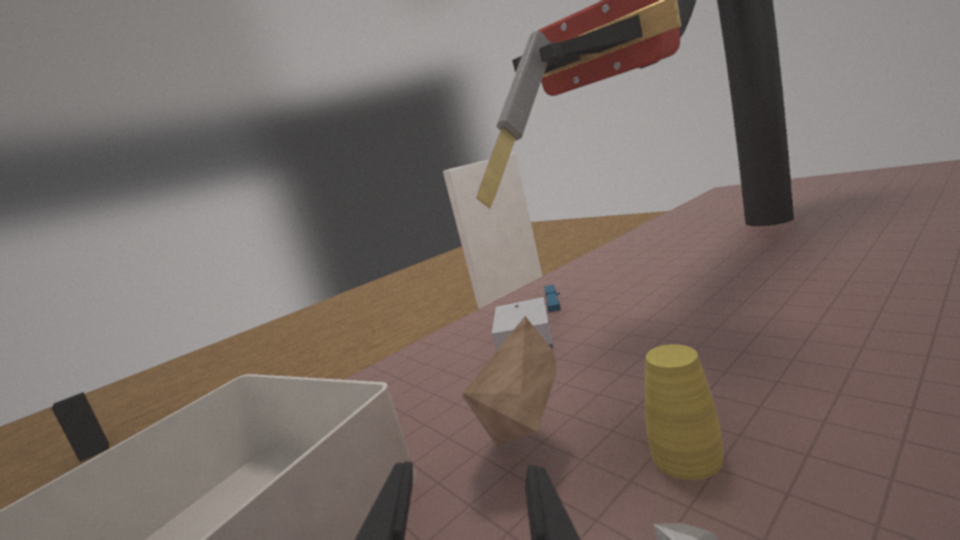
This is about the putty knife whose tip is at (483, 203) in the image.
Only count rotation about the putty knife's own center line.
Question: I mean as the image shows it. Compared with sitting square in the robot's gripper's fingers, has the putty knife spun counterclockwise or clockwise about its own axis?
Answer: counterclockwise

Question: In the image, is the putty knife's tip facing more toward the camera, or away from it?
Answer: toward

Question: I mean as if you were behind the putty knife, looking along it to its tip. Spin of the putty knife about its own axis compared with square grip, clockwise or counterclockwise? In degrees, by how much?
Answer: clockwise, 12°

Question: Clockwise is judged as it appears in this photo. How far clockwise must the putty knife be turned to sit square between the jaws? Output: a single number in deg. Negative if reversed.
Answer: 12

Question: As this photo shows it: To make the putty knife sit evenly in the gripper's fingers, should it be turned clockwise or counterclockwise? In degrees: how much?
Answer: clockwise, 12°
